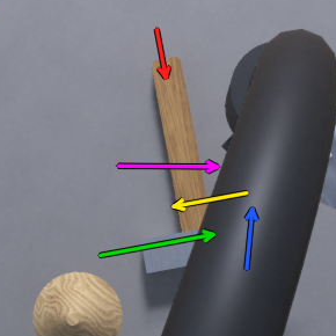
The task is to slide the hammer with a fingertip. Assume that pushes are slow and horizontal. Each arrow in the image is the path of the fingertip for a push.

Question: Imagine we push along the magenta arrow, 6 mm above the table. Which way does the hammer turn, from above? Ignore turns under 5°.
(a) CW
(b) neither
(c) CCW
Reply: a

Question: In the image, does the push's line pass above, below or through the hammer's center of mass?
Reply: Above it

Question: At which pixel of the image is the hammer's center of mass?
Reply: (194, 238)

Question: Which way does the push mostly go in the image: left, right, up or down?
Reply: right
